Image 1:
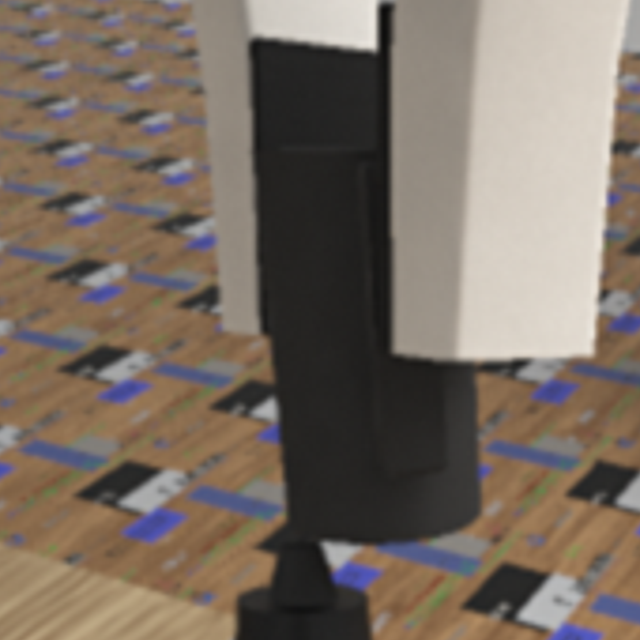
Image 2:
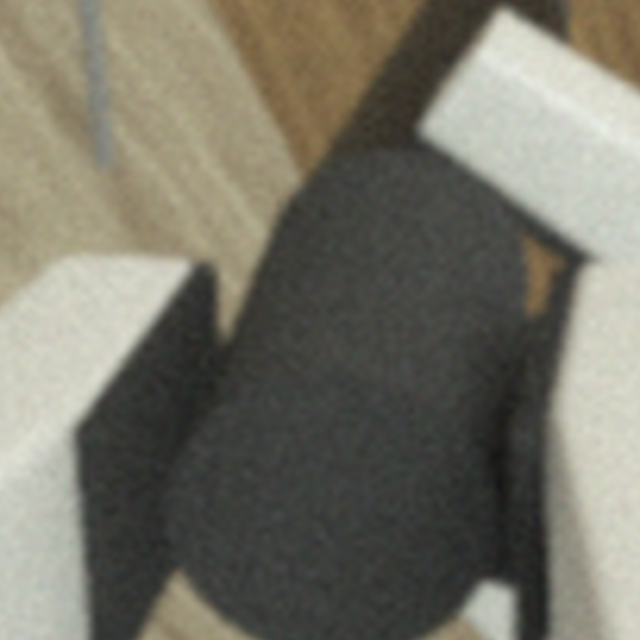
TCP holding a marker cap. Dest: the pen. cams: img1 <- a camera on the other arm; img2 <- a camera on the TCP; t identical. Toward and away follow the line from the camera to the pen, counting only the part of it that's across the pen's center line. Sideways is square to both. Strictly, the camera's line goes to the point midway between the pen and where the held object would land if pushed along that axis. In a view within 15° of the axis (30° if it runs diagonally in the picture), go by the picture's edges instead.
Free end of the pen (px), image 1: (301, 545)
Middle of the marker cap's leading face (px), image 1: (385, 517)
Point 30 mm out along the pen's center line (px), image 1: (292, 236)
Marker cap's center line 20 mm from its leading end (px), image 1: (371, 315)
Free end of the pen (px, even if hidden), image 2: (340, 344)
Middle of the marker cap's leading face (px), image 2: (397, 272)
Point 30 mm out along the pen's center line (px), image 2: (254, 519)
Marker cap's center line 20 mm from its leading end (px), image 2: (364, 401)
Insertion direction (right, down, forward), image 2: [0.02, -0.27, 0.96]
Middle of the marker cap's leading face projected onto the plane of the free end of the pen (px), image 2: (403, 258)
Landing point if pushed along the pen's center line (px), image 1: (385, 547)
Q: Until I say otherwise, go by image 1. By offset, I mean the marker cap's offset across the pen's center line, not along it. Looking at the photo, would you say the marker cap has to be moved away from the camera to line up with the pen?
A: Yes
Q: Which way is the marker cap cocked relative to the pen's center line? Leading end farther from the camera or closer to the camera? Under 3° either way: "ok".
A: Farther
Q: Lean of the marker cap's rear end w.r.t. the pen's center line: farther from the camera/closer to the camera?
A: Closer
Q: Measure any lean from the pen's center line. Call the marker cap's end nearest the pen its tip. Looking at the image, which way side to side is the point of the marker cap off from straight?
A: Right
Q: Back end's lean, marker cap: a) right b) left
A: b
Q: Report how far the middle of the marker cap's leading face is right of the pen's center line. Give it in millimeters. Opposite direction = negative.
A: 8.5
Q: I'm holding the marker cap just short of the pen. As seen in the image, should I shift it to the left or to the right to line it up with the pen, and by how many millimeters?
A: To the left, 8.5 mm
